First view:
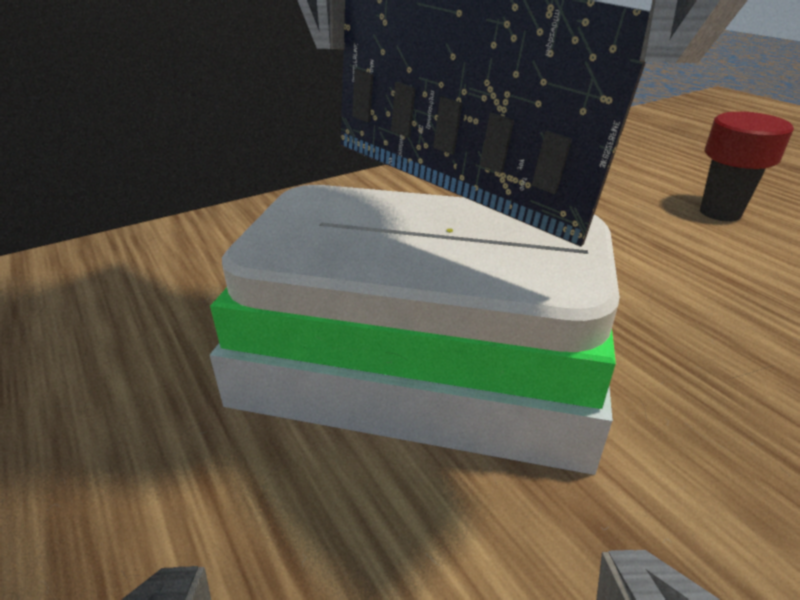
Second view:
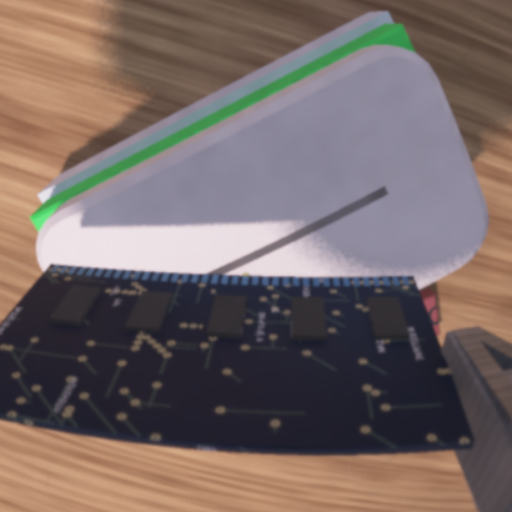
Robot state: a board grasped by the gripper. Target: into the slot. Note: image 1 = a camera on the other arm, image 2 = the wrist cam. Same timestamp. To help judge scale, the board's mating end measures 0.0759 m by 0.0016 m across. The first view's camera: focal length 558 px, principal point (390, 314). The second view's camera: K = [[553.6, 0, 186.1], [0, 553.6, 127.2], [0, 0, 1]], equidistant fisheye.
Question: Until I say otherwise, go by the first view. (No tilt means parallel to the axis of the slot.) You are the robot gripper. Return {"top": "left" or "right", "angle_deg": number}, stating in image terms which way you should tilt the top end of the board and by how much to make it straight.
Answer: {"top": "left", "angle_deg": 6}
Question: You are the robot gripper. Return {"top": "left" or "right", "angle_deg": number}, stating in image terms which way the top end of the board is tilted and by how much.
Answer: {"top": "right", "angle_deg": 6}
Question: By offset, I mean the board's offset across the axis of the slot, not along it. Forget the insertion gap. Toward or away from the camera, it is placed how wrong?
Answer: Too much toward the camera
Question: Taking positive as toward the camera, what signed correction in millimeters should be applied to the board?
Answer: -5.2 mm
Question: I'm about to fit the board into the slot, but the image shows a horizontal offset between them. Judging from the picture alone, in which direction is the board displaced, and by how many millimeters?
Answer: Left, 0.7 mm.
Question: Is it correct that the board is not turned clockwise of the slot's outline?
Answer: No
